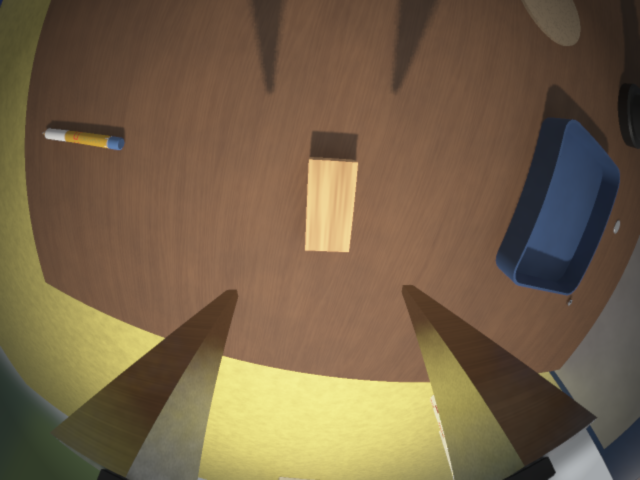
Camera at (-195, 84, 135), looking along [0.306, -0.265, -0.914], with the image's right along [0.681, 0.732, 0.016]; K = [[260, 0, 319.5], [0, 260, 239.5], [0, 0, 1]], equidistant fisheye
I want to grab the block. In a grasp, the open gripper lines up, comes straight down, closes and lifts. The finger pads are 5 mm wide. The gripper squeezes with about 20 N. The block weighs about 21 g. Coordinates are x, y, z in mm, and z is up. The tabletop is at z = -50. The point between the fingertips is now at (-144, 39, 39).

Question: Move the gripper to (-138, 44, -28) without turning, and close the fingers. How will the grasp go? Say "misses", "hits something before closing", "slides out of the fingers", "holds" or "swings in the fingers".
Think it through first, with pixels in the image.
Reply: Open fingertips: (273, 237) and (384, 234)
Their height above the table: 22 mm
Way in: clear.
Between the pads: nothing. They close 5 mm short of it.
Answer: misses
